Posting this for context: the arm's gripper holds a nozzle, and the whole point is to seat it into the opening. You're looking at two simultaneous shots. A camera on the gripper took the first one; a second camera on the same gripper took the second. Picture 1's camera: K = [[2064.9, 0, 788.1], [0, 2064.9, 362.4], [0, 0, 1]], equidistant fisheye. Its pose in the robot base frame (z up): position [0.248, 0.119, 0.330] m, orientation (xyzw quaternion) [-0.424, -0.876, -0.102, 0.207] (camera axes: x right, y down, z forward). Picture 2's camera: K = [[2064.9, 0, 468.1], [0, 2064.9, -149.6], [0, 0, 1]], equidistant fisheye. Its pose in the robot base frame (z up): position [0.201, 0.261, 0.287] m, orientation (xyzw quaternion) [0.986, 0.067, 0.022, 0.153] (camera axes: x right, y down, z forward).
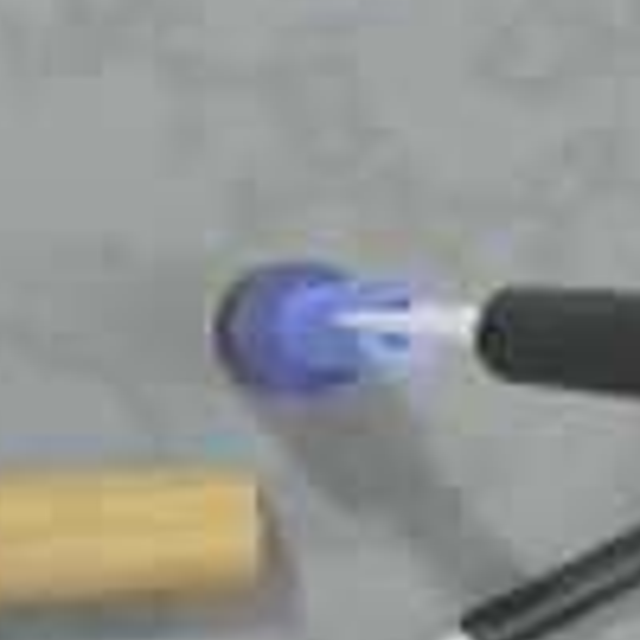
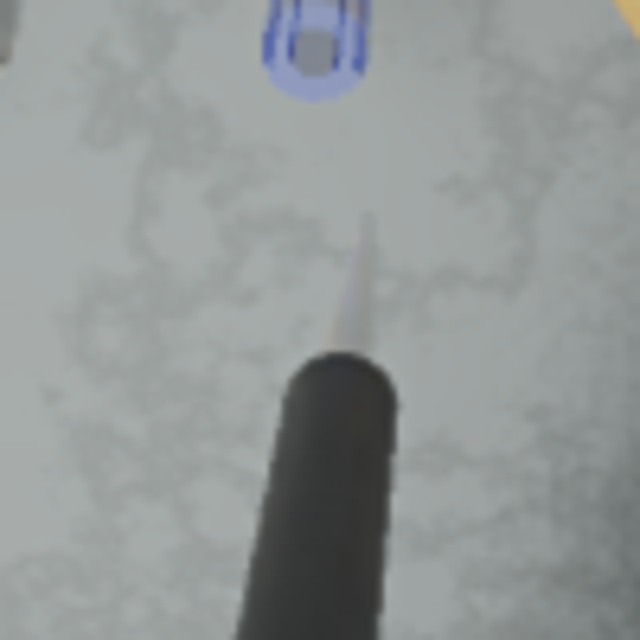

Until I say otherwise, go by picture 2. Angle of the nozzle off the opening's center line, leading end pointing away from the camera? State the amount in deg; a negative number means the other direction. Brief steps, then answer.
Leading end at (368, 216)
50 mm back along its center line: (337, 429)
If it were straight, that would be at (354, 504)
The difference has a component of 69.4 px towards the camera
At about 10.14 px/mm, that's 69.4 / 10.14 = 6.8 mm
Its rear end leans asin(6.8 / 50) = 8° that way, so its leading end points away from the camera
Final answer: 8

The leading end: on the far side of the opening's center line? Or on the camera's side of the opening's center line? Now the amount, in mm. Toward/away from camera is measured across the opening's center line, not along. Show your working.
Picture 2: leading end at (368, 216), opening at (314, 52)
Picture 1: leading end at (340, 318), opening at (398, 322)
Let g be the gap along the axis, d the offset away from picture 2's camera, and s the offset to the right in picture 2
s ≈ 7.0 mm
In picture 2 it looks 16.0 mm out along the axis: 0.4 g + 0.92 d - 0.04 s = 16.0
In picture 1 it looks -6.6 mm out along the axis: 0.27 g - 0.74 d - 0.61 s = -6.6
Solving: g = 18.2 mm, d = 9.8 mm
Final answer: far side, 9.8 mm

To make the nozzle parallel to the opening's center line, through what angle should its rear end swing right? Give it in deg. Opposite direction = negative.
2

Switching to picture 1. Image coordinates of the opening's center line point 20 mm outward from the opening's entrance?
(446, 320)

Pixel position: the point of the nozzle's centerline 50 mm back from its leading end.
(541, 336)

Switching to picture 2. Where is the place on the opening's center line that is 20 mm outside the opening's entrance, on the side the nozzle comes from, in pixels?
(304, 132)

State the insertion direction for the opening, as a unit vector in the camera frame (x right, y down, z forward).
[-0.02, -0.31, 0.95]

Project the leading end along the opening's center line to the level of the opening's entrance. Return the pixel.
(371, 139)

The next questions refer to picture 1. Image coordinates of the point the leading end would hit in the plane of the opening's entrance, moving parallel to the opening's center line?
(304, 321)

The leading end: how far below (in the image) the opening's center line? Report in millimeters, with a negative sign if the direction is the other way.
-0.1

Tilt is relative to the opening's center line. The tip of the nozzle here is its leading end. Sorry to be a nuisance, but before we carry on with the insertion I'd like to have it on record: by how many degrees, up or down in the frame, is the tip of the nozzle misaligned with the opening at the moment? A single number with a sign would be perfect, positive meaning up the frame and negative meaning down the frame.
+3°

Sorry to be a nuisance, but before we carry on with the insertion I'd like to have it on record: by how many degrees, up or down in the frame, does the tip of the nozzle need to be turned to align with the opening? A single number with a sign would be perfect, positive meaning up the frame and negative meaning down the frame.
-3°
